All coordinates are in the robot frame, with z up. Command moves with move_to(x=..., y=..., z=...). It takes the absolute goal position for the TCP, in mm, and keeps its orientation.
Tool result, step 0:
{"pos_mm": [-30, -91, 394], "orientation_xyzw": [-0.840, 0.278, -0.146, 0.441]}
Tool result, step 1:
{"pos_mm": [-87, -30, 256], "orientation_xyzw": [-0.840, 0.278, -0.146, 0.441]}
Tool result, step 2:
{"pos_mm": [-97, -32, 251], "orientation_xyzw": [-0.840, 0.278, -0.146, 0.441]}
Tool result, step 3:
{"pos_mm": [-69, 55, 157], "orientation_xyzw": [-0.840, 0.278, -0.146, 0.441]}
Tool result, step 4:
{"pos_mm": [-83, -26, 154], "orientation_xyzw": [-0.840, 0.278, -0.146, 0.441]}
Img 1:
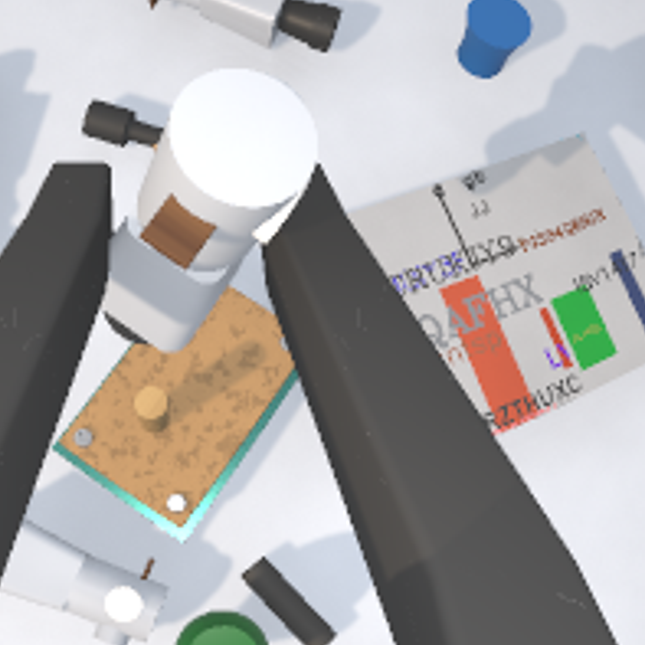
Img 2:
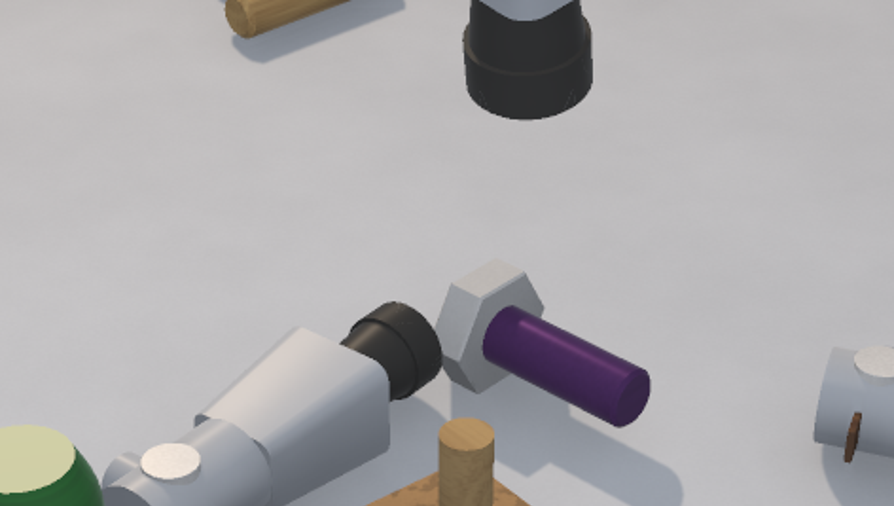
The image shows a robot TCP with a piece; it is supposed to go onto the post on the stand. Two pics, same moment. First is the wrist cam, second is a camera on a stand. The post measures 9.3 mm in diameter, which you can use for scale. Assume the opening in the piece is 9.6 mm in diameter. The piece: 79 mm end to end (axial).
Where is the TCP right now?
[-83, -26, 154]
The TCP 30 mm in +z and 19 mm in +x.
move_to(x=-64, y=-26, z=184)
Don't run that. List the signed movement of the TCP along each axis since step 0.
[-53, 65, -240]
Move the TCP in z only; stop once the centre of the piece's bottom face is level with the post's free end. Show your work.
Now at [-83, -26, 154]
Move by [0, 0, -67]
x: -83 + 0 = -83
y: -26 + 0 = -26
z: 154 - 67 = 87
So: move_to(x=-83, y=-26, z=87)
